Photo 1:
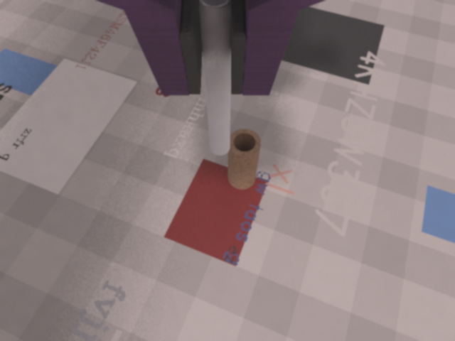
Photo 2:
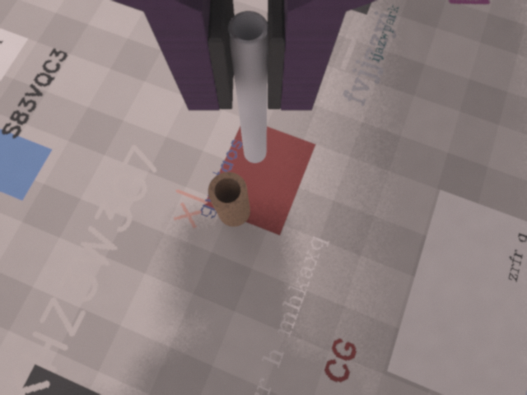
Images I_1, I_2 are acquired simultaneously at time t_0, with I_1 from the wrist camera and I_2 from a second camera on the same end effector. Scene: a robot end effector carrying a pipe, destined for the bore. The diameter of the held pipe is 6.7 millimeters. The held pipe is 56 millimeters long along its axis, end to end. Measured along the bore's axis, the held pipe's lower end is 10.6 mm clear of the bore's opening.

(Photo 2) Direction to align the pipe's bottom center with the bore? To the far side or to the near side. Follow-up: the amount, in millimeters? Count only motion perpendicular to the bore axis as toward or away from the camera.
7 mm to the near side
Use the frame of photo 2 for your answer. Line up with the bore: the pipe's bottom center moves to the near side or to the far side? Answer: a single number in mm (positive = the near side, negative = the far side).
7
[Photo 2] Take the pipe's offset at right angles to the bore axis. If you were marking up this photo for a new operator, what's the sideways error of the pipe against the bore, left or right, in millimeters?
Right, 11 mm
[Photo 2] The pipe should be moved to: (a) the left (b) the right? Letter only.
a
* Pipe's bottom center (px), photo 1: (220, 147)
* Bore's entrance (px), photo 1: (244, 142)
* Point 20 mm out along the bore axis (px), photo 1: (247, 109)
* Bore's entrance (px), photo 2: (227, 190)
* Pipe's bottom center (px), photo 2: (255, 152)
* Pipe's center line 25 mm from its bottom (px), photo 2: (252, 113)
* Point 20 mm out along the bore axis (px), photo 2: (220, 170)
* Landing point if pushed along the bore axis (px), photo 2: (255, 164)
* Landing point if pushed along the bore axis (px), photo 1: (220, 162)
